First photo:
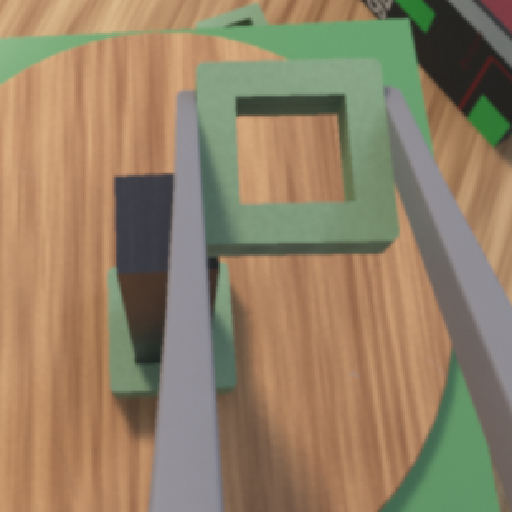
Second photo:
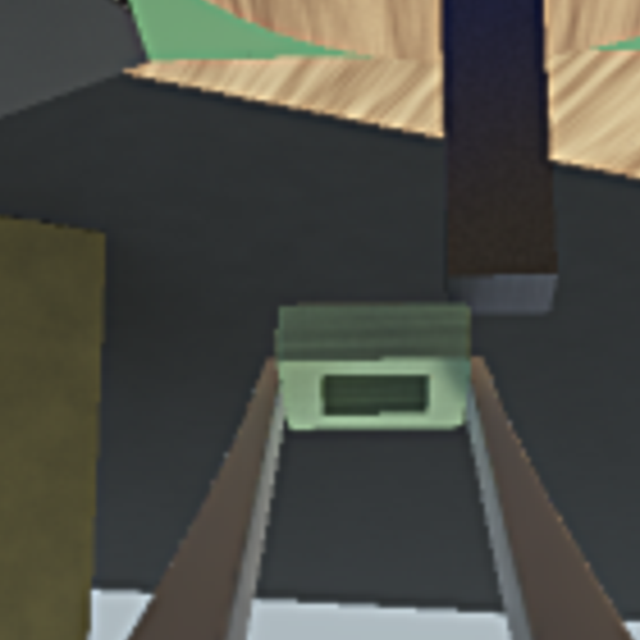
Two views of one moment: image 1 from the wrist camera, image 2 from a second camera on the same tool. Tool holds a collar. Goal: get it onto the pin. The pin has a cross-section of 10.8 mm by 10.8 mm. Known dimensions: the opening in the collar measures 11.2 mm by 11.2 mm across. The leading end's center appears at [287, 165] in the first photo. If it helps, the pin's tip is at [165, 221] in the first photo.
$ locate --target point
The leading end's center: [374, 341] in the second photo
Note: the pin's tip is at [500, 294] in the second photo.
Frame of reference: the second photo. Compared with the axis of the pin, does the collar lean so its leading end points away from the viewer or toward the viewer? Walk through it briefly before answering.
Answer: Leading end at [374, 341]
10 mm back along its center line: [375, 430]
If it were straight, that would be at [375, 432]
The difference has a component of 1.9 px toward the viewer
At about 2.69 px/mm, that's 1.9 / 2.69 = 0.7 mm
Its back end leans asin(0.7 / 10) = 4° that way, so its leading end points away from the viewer
Final answer: away
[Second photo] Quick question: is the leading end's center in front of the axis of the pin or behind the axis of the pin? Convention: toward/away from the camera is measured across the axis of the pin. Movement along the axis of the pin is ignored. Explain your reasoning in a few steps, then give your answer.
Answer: The second photo: leading end at [374, 341], pin at [500, 294]
The first photo: leading end at [287, 165], pin at [165, 221]
Let g be the gap along the axis, d the offset away from the second photo's camera, and s the offset to the right in the second photo
s ≈ -13.2 mm
In the second photo it looks 4.3 mm out along the axis: 0.93 g + 0.36 d + 0.02 s = 4.3
In the first photo it looks 5.2 mm out along the axis: 0.31 g + 0.95 d - 0.02 s = 5.2
Solving: g = 3.3 mm, d = 4.1 mm
Final answer: behind
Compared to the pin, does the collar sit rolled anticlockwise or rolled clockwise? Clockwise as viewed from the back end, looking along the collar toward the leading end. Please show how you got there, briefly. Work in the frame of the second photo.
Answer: Across its leading end, its midline runs from [283, 342] to [465, 339]
Matched to the pin, that would run from [283, 343] to [465, 338]
So it's rolled about 2° clockwise
Final answer: clockwise
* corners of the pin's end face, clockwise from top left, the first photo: [113, 176], [212, 171], [219, 269], [116, 273]
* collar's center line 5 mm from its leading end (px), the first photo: [292, 151]
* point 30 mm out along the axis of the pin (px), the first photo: [160, 103]
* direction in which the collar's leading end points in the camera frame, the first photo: [0.03, 0.39, 0.92]
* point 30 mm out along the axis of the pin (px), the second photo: [512, 584]
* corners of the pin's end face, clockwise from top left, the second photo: [448, 276], [557, 273], [549, 311], [447, 314]
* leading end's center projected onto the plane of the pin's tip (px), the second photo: [373, 312]
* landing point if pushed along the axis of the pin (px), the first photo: [284, 176]
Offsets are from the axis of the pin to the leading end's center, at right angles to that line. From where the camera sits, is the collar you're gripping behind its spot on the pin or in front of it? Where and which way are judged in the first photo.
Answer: Behind
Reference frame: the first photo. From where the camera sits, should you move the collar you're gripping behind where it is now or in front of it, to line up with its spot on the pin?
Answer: In front
